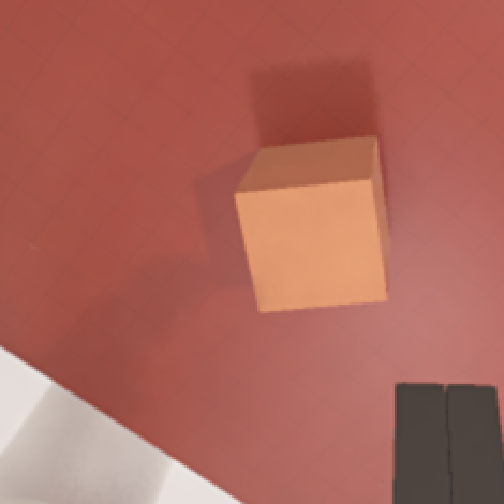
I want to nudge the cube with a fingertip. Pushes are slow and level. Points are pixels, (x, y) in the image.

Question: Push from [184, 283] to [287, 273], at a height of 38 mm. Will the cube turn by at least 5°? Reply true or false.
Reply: true

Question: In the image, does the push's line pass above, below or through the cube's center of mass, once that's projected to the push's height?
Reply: Below it

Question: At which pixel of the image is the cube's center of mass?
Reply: [320, 219]

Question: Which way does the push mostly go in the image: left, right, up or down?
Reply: right
